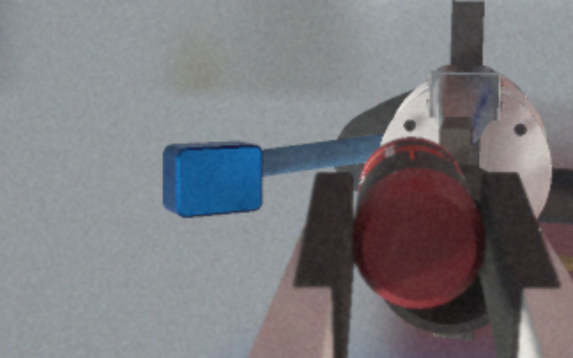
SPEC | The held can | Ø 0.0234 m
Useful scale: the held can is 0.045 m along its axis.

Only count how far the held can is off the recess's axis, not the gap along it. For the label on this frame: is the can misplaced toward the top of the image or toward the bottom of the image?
Top
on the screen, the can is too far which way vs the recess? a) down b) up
b
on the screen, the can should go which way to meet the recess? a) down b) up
a
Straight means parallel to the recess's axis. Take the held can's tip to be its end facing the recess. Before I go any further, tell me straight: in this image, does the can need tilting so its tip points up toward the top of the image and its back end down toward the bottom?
No
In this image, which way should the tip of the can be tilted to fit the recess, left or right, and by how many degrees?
Right, 7 degrees
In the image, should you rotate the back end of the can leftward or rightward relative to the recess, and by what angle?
Leftward, 7°
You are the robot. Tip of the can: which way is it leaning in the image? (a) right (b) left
b
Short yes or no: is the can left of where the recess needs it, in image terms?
Yes
